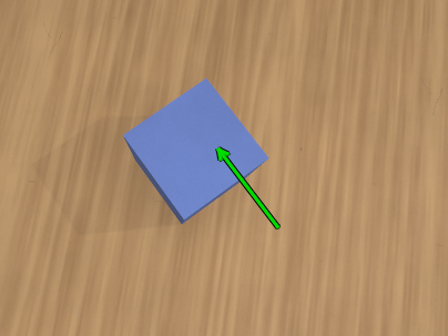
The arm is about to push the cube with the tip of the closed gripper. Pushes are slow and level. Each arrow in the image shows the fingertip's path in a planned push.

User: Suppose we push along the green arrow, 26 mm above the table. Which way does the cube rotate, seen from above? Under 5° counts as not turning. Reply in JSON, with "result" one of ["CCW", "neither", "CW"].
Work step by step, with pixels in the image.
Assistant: The push goes from [277, 226] to [218, 149].
In the image, it goes mostly up.
The center of mass is at [192, 158].
The push's line passes right of the center of mass.
Pushing up, right of the center of mass, turns it counterclockwise.
Answer: {"result": "CCW"}
